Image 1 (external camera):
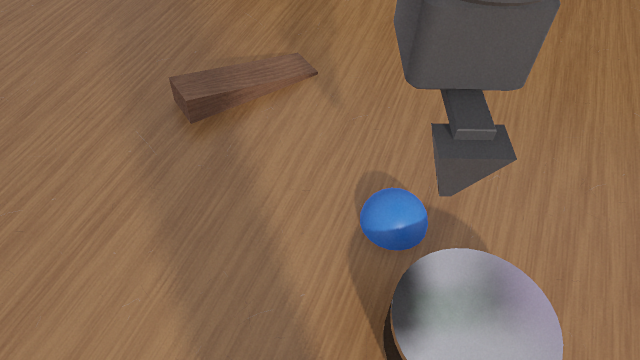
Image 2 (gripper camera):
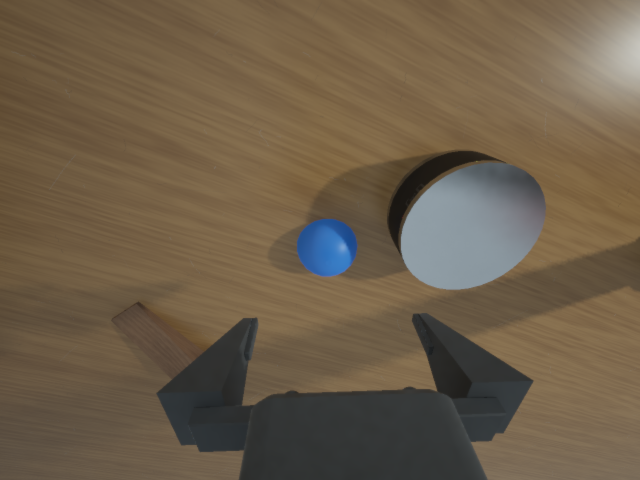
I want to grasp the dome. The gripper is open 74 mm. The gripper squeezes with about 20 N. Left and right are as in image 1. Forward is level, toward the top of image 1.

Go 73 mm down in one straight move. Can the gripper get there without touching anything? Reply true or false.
false
